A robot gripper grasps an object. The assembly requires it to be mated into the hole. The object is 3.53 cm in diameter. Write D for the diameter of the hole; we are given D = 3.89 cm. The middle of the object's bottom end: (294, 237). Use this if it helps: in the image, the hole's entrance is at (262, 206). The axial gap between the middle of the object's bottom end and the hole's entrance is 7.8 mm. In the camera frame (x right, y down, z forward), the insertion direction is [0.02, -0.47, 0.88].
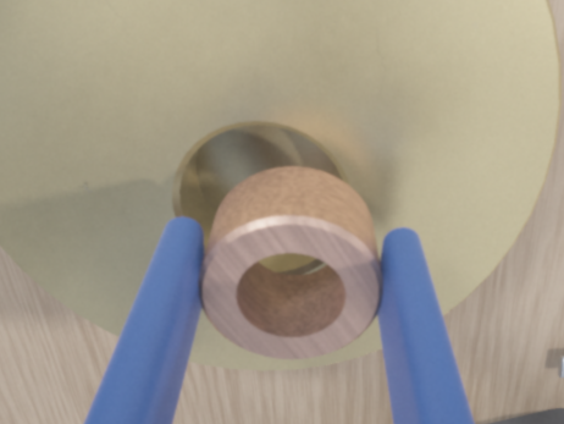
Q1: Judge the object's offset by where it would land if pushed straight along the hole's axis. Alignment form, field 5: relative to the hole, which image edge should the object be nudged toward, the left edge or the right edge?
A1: Left edge
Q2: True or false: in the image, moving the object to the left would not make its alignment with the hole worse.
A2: True
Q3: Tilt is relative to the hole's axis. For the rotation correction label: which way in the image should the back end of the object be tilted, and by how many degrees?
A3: Left, 3°
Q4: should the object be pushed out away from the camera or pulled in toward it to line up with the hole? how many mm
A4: pulled in toward the camera, 1.7 mm
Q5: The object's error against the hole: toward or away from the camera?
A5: Away
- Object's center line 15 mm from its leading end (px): (291, 281)
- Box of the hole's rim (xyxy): [178, 128, 346, 275]
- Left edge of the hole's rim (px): (178, 190)
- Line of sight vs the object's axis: 35°
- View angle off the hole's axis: 30°
